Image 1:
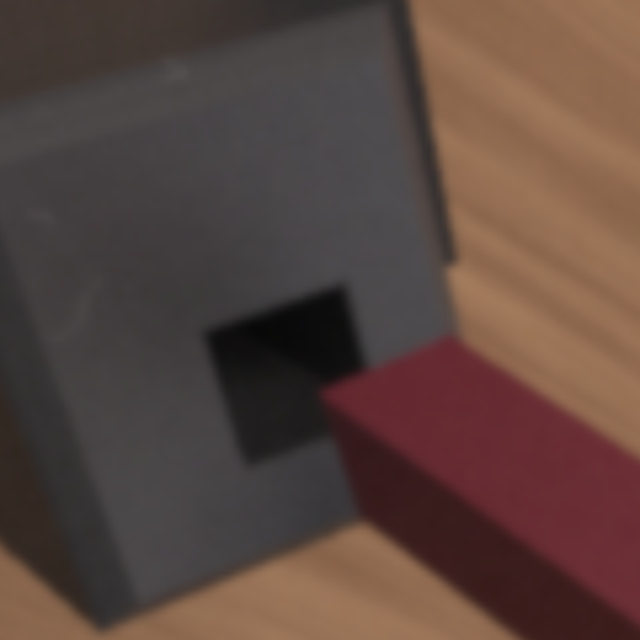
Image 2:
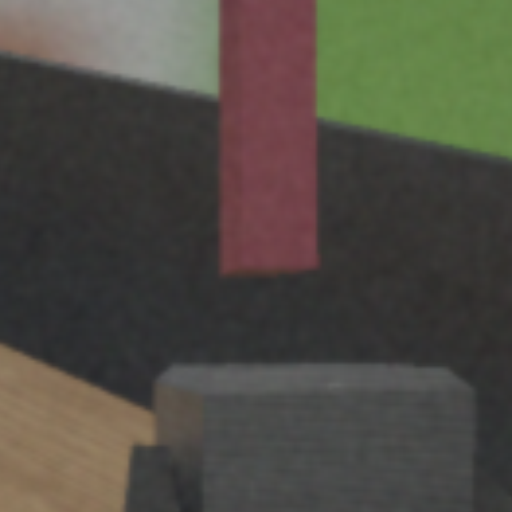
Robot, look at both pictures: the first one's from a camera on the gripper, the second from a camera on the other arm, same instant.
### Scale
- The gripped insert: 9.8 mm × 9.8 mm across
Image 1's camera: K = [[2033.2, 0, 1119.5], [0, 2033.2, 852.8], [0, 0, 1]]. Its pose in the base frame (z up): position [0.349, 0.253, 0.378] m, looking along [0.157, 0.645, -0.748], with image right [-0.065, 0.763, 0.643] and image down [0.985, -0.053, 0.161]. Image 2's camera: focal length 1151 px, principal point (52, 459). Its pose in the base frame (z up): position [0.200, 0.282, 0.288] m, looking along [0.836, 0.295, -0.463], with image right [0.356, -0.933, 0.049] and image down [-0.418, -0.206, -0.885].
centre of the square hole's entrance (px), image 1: (296, 378)
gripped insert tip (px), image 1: (405, 427)
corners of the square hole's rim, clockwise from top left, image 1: (205, 334), (345, 285), (380, 418), (248, 470)
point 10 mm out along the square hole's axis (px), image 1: (371, 428)
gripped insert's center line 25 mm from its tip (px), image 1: (630, 587)
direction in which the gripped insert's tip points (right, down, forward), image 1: [-0.72, -0.49, 0.49]
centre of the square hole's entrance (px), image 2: (275, 366)
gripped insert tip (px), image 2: (268, 270)
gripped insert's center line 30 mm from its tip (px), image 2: (266, 36)
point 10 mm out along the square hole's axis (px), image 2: (276, 289)
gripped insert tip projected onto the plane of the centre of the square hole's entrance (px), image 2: (267, 366)
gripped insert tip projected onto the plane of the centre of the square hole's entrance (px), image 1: (310, 365)

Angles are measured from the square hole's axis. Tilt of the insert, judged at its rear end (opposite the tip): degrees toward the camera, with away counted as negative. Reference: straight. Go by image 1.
-2°

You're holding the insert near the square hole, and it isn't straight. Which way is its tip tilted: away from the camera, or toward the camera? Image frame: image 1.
toward

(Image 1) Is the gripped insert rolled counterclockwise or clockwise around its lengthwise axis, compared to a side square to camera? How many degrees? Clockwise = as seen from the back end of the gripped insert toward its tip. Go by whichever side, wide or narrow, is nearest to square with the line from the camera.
clockwise, 33°

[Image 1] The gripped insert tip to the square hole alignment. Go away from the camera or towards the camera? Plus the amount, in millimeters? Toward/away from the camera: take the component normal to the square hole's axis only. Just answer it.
towards, 0.3 mm

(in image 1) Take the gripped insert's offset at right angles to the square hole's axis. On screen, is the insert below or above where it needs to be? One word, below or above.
above

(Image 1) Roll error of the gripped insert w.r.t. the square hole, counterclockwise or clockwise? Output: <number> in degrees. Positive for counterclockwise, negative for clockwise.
+4

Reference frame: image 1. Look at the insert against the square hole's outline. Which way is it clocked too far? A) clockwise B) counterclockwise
B

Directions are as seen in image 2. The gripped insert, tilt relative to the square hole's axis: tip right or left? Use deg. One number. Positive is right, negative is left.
+1
